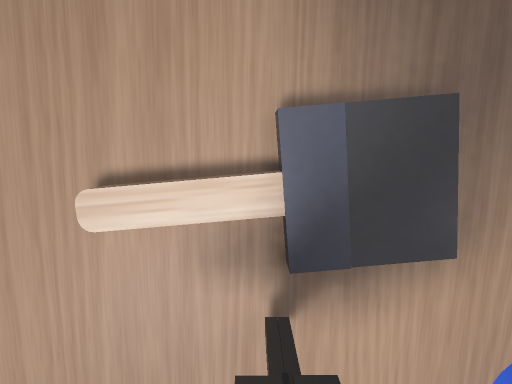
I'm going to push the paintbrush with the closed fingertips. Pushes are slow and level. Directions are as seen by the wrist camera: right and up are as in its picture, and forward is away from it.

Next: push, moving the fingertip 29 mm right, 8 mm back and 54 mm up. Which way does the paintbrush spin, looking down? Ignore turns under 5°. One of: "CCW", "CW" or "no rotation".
CCW
